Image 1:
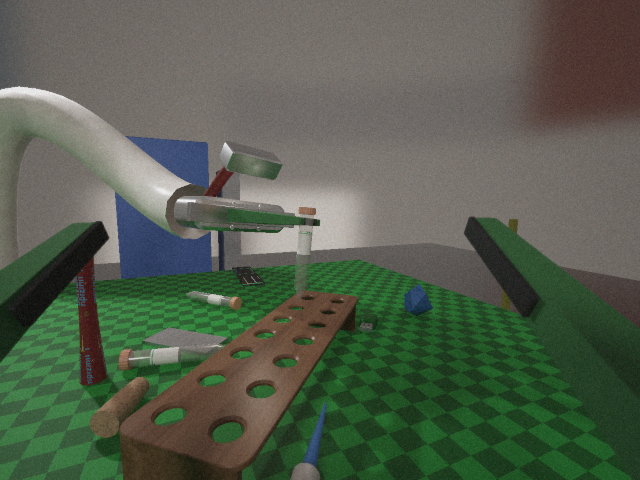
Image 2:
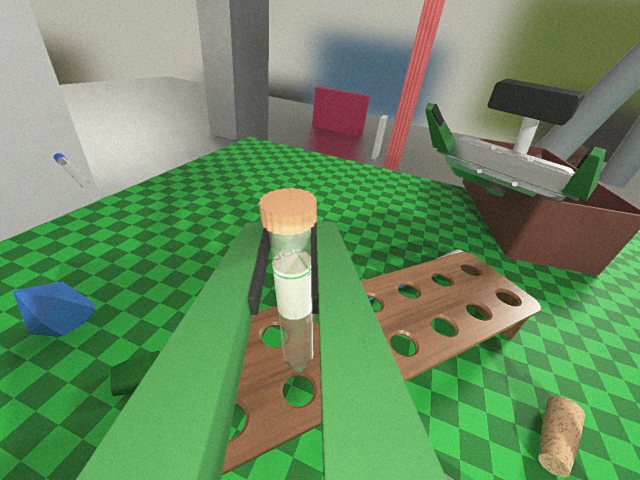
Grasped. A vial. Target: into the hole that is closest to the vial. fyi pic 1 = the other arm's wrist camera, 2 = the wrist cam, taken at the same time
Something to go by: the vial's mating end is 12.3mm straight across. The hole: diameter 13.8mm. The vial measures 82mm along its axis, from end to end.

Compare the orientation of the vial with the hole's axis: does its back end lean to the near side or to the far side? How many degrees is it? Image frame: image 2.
near side, 1°
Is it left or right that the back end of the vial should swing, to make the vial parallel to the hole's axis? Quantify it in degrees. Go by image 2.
right, 6°
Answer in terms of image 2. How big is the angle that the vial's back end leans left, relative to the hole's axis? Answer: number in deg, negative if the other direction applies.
6
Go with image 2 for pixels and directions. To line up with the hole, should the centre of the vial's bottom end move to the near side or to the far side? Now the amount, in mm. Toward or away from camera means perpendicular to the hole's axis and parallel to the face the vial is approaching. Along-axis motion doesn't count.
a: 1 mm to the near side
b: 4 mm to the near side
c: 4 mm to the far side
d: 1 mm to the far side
b
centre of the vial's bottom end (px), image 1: (299, 298)
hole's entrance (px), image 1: (296, 307)
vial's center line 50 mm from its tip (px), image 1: (304, 243)
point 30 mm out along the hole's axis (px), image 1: (296, 274)
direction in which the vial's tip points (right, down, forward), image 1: [-0.09, 0.99, 0.05]
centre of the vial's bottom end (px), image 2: (299, 369)
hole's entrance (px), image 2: (298, 388)
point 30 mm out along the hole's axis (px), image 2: (303, 348)
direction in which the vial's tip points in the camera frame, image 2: [0.00, 0.81, 0.58]
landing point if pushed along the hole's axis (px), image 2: (298, 379)
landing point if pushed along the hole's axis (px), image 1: (299, 308)
